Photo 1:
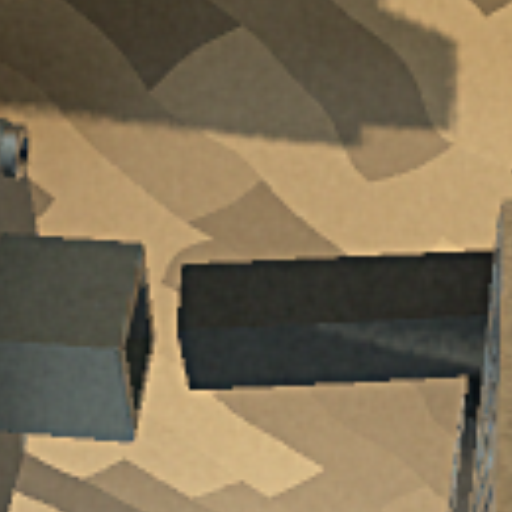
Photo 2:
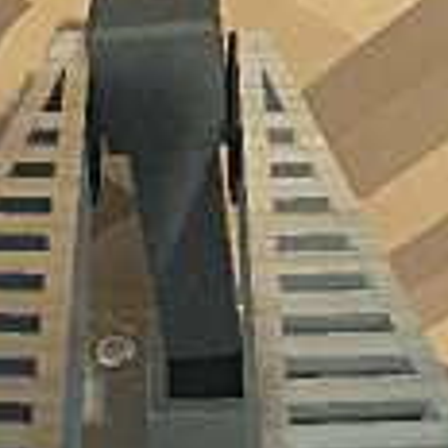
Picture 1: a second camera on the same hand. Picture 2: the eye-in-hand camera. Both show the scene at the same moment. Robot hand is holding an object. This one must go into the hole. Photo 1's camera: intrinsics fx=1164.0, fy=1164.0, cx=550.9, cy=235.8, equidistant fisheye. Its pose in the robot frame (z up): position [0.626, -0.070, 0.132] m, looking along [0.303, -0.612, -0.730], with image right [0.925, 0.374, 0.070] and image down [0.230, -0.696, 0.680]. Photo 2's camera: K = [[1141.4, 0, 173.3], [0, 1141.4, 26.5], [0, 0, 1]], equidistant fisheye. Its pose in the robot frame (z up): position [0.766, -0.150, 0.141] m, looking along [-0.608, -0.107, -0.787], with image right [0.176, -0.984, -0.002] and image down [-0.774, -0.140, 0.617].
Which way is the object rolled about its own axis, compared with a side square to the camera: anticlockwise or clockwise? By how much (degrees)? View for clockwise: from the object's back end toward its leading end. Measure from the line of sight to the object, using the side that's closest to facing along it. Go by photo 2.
6 deg clockwise

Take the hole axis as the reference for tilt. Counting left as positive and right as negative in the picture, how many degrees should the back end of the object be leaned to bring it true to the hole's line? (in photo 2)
-4°

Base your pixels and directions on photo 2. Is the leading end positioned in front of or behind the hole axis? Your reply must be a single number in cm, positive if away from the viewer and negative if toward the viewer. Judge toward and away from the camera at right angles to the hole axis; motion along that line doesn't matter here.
0.33

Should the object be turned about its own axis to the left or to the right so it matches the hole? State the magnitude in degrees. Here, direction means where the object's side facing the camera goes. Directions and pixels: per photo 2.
0 deg

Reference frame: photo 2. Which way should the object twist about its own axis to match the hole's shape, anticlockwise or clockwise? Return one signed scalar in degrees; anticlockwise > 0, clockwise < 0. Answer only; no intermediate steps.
0

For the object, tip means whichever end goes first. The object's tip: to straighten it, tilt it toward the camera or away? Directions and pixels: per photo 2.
Away, by 5°.

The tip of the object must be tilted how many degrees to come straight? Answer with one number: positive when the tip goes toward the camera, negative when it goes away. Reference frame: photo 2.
-5°
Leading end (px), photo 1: (185, 327)
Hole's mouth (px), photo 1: (138, 343)
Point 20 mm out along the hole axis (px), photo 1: (301, 355)
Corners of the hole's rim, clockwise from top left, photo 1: (142, 272), (151, 340), (135, 414), (124, 347)
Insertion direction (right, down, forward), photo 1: [-0.99, -0.07, -0.16]
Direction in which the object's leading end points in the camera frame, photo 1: [-0.98, 0.04, -0.18]
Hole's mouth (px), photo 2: (203, 366)
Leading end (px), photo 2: (203, 329)
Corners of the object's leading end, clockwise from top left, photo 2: (167, 305), (238, 300), (240, 353), (166, 359)
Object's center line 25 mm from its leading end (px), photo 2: (184, 208)
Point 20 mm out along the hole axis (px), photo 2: (198, 285)
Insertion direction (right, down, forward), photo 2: [0.05, 0.79, 0.62]
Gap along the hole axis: 0.53 cm
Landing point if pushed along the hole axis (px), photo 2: (204, 349)
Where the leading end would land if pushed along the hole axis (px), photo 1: (143, 324)

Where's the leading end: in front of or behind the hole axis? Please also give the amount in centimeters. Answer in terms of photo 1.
0.23 cm behind

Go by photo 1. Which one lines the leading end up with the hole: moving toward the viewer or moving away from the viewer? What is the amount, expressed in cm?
0.23 cm toward
